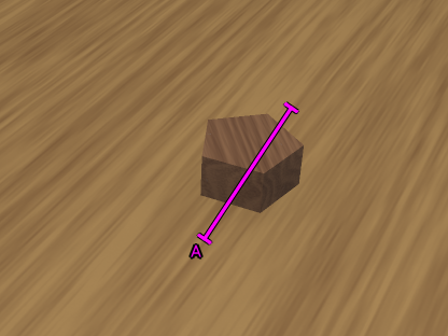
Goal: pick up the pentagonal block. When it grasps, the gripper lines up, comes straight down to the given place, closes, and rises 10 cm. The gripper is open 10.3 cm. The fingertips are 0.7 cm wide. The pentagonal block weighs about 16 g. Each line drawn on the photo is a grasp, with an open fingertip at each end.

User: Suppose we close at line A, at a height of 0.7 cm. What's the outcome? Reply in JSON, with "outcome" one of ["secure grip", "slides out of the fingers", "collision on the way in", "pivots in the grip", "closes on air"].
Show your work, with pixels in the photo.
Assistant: Open fingertips: (204, 238) and (291, 107)
Way in: clear.
The fingers overlap it by 1.3 cm from their tips.
Width at the pads: 4.1 cm
Once gripped, the pads press on it head-on.
Weight: about 16 g
Center of mass: (247, 160), 0.3 cm horizontally from the middle of where it's gripped
The pads can hold that.
Answer: {"outcome": "secure grip"}
